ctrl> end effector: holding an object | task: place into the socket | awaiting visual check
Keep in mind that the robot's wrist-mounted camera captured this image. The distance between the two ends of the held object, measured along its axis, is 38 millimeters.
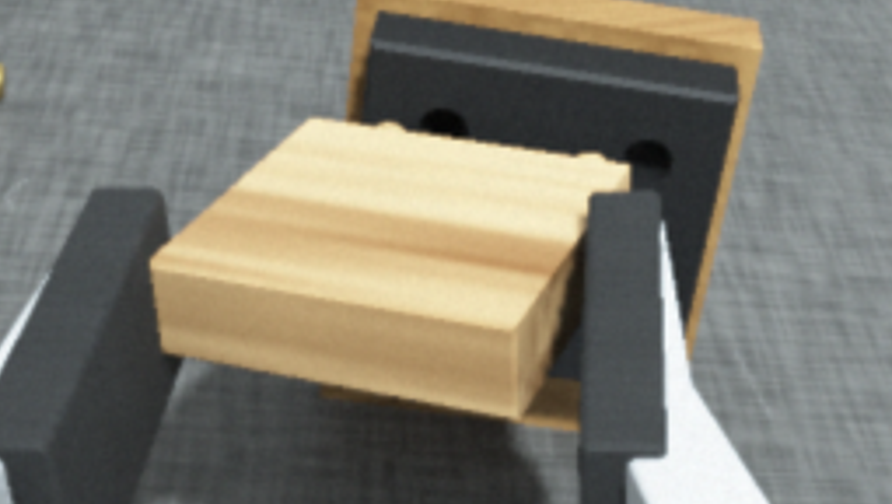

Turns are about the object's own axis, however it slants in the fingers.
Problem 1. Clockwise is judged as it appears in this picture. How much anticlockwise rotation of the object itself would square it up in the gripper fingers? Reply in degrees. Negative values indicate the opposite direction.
0
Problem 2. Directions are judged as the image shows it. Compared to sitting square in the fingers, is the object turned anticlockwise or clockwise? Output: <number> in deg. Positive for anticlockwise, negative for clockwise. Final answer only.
0
